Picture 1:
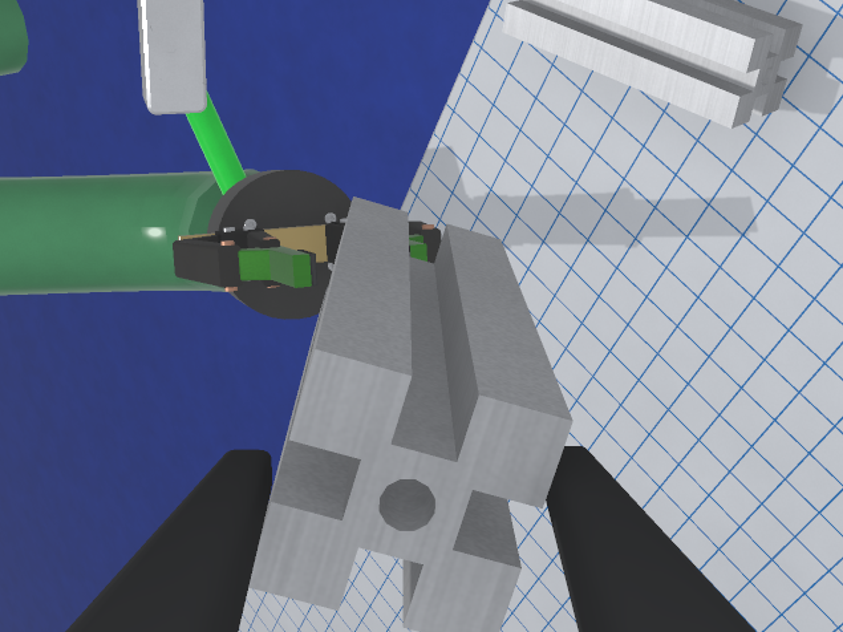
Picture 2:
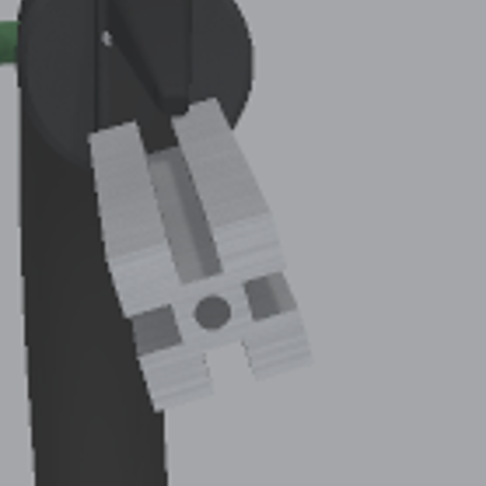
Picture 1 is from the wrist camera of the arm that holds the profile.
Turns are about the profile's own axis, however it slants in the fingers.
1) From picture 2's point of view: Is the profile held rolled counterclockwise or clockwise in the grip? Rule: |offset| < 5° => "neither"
Counterclockwise
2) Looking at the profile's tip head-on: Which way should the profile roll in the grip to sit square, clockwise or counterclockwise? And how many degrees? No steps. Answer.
Clockwise, 17°
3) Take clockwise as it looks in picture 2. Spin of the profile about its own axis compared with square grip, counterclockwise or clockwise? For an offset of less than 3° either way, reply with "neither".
Counterclockwise
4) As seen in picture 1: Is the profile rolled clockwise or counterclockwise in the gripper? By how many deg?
Clockwise, 17°
